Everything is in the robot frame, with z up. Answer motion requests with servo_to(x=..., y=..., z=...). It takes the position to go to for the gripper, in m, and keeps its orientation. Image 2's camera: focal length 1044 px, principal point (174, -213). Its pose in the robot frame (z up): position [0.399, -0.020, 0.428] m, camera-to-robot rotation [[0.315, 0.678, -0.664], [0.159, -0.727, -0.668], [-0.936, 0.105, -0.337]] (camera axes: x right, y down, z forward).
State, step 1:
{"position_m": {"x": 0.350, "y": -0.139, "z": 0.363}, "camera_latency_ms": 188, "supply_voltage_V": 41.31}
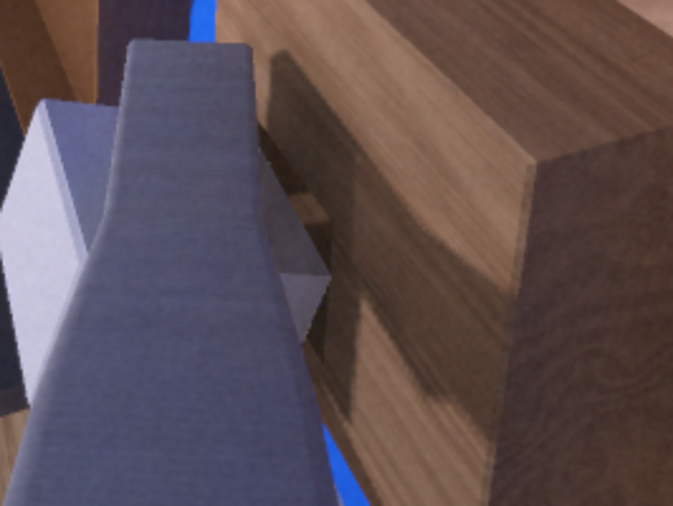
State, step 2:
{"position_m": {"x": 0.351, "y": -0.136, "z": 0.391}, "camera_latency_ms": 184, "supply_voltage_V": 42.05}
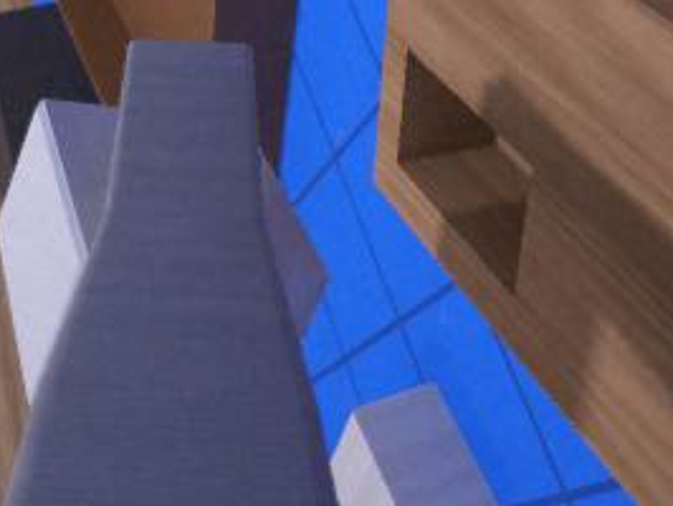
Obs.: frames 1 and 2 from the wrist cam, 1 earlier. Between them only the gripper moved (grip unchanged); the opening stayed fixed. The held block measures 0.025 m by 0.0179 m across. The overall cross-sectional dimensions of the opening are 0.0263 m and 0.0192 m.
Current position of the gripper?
{"x": 0.351, "y": -0.136, "z": 0.391}
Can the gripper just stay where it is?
servo_to(x=0.351, y=-0.136, z=0.391)
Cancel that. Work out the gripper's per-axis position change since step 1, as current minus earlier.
{"x": 0.001, "y": 0.003, "z": 0.028}
